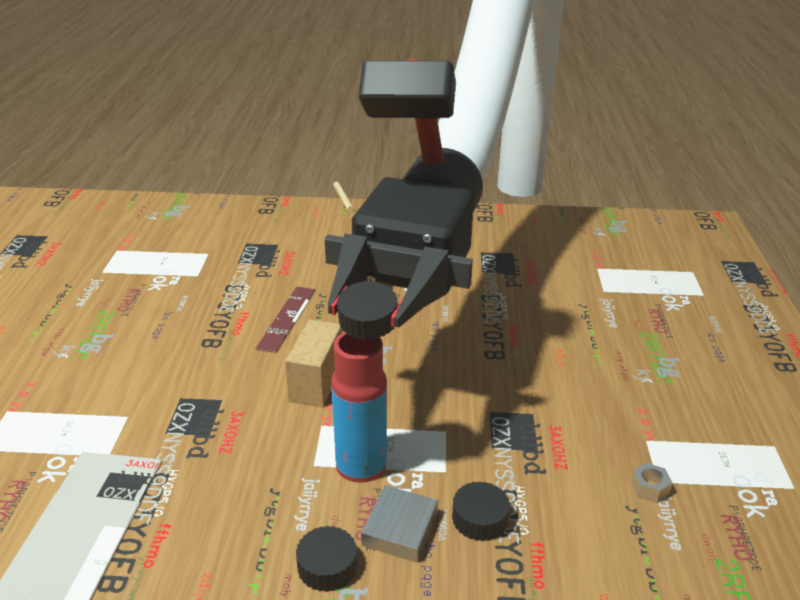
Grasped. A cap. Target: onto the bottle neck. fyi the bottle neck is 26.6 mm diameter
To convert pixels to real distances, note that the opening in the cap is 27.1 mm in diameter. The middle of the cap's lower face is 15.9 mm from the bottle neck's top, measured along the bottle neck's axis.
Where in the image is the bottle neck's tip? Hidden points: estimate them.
(358, 343)
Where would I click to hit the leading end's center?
(368, 319)
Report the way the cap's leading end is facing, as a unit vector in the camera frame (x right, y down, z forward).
[0.03, 0.75, 0.66]
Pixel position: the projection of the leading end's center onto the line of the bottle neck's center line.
(357, 319)
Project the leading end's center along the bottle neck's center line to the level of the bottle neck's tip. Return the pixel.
(368, 343)
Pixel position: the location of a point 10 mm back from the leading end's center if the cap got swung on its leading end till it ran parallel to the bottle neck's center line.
(368, 303)
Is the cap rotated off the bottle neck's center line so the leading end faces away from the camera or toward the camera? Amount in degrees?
away, 7°
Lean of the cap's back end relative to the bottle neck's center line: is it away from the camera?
no
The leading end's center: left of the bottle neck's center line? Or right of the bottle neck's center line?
right
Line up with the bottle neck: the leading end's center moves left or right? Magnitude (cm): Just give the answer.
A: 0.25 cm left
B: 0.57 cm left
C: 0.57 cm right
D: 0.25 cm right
B
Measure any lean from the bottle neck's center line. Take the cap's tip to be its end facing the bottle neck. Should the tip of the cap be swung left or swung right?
It should be swung left.
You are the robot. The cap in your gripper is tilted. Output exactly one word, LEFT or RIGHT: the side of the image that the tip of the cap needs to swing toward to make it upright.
LEFT
